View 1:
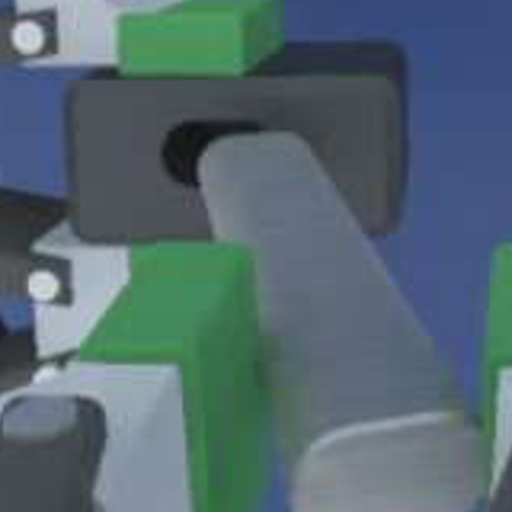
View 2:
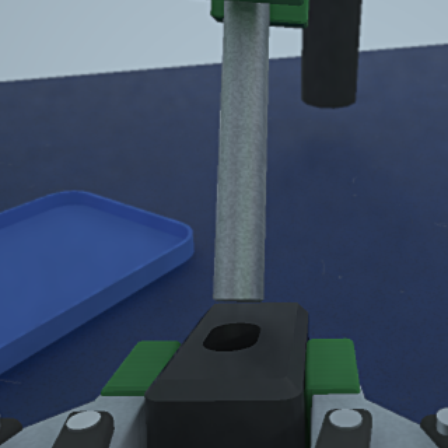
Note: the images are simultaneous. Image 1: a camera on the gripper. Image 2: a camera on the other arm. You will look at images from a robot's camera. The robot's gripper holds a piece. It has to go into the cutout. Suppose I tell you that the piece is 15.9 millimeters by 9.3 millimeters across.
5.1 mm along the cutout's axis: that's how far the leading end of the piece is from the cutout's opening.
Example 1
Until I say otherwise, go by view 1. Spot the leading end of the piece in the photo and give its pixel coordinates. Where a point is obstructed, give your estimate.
[255, 165]
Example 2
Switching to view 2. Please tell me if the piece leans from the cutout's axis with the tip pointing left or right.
Left
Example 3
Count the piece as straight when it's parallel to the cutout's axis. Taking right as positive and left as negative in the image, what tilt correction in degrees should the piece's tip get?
3.8°
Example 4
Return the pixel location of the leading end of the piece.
[239, 301]
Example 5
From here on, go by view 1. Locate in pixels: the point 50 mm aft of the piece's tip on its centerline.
[315, 296]
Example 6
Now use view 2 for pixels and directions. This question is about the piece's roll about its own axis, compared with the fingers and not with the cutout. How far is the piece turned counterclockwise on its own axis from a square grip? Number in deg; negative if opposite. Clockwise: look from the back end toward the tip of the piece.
-0.1
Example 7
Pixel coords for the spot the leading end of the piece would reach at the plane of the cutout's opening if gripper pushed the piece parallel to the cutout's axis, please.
[240, 326]
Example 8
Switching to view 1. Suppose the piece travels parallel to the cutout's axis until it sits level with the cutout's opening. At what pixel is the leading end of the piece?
[261, 155]
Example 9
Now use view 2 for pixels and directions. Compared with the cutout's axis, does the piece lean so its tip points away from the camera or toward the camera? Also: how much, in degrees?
Toward, 15.2°
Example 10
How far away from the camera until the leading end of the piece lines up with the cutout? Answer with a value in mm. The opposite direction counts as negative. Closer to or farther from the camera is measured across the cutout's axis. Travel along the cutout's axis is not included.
-6
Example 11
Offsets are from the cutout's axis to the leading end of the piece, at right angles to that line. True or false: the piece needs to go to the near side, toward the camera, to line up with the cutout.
True
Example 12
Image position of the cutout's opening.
[233, 336]
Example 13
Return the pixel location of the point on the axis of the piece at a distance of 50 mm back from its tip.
[245, 71]
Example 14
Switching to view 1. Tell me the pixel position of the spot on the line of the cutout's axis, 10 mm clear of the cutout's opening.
[205, 172]
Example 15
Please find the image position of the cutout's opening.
[218, 153]
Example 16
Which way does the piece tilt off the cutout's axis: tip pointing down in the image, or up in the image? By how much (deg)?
Up, 1.1°
